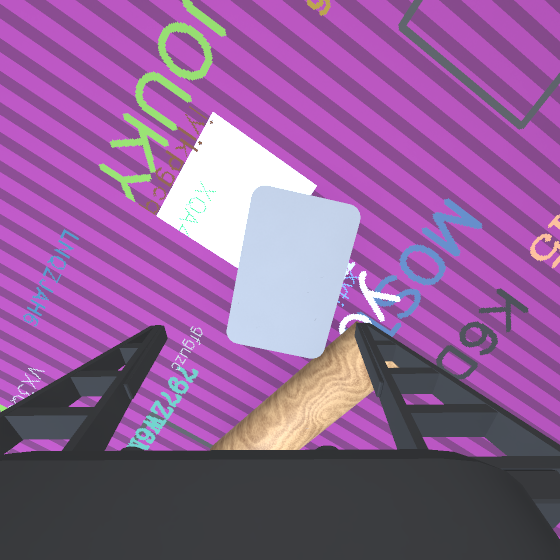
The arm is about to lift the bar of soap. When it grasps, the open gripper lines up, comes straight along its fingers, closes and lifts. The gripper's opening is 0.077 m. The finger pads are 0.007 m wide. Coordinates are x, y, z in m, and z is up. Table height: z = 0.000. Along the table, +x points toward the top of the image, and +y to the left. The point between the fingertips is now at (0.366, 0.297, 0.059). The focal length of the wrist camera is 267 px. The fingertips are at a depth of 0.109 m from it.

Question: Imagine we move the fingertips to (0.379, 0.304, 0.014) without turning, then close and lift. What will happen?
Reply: A finger hits the bar of soap on the way in.

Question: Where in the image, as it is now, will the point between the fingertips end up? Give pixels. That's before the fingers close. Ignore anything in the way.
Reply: (252, 276)

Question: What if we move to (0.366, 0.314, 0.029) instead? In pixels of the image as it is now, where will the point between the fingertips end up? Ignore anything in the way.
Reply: (230, 306)

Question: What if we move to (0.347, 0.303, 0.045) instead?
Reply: (250, 355)
